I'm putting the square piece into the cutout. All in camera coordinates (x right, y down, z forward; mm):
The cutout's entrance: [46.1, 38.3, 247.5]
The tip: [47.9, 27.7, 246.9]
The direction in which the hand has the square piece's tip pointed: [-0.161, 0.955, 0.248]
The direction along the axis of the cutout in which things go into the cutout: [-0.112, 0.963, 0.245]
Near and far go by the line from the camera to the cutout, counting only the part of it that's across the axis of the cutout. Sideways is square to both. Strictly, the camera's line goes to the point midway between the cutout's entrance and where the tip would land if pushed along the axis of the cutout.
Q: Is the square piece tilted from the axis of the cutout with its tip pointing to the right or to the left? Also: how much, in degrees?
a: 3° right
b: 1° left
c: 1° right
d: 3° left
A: d
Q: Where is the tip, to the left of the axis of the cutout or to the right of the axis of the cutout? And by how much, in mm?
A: 0.1 mm right
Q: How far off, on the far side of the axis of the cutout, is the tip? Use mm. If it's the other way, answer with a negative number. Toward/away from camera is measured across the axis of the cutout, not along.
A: 2.1
